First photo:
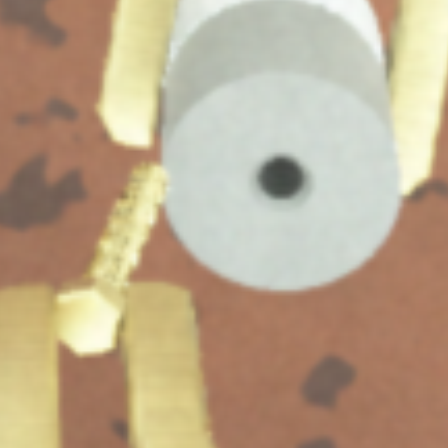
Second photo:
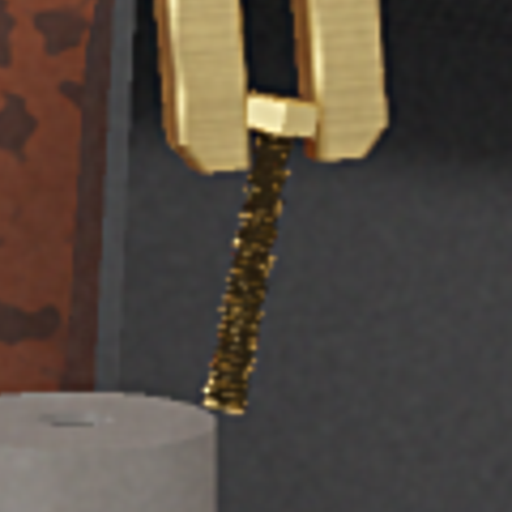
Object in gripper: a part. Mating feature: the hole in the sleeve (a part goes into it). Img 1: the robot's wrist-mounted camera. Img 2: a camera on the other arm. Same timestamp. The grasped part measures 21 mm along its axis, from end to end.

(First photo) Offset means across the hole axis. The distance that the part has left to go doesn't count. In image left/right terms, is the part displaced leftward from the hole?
Yes
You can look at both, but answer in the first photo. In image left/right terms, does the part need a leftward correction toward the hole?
No
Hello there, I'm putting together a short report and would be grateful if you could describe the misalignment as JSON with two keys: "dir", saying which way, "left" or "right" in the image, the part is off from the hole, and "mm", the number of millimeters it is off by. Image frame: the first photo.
{"dir": "left", "mm": 10.1}
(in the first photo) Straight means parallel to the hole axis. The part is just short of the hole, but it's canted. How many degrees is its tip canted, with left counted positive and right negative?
-11°
